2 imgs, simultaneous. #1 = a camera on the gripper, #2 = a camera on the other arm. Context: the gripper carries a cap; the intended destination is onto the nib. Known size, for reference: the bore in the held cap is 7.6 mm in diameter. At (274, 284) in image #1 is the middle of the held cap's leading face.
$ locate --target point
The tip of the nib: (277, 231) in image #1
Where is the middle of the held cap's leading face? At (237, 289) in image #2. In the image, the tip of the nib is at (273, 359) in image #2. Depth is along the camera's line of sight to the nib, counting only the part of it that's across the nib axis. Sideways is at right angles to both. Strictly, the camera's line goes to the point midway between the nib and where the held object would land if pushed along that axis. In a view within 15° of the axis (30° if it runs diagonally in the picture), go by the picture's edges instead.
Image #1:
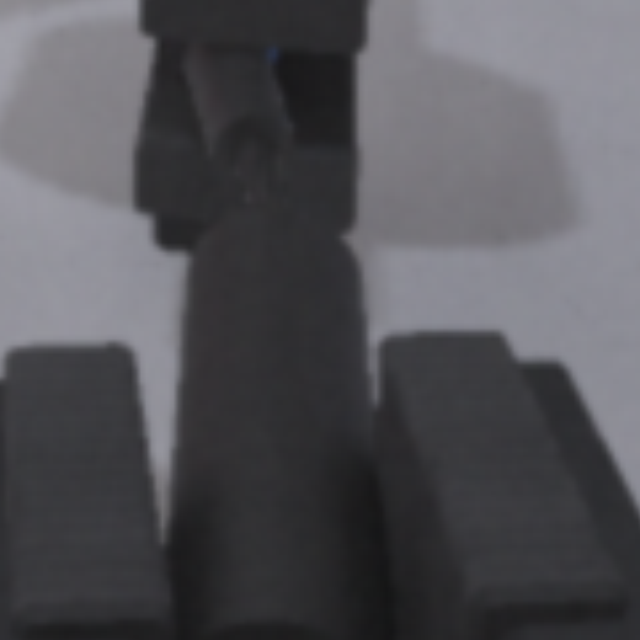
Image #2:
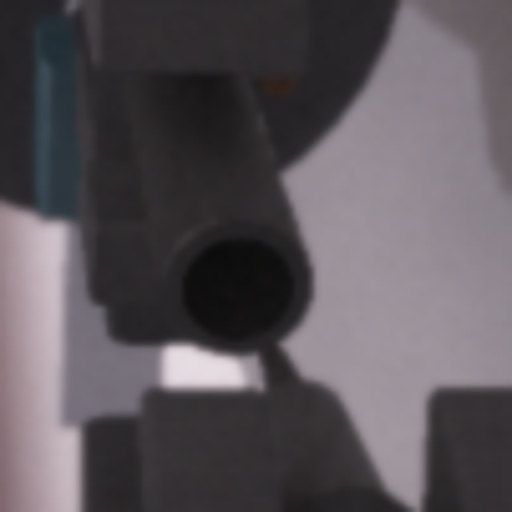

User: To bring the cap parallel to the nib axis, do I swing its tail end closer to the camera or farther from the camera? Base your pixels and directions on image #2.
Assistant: farther

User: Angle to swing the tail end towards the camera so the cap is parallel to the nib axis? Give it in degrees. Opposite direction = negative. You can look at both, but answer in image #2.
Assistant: -8.4

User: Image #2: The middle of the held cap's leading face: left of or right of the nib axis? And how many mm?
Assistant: left, 0.6 mm

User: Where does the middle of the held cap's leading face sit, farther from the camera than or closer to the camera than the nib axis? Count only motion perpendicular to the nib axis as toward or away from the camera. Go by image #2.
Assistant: closer

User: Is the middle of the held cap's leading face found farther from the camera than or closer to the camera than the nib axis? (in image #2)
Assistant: closer
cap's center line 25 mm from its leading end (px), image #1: (275, 582)
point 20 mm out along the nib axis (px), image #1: (338, 431)
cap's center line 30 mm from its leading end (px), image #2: (191, 106)
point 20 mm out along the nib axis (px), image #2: (233, 251)
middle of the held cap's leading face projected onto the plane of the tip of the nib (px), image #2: (254, 334)
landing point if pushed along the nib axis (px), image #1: (254, 213)
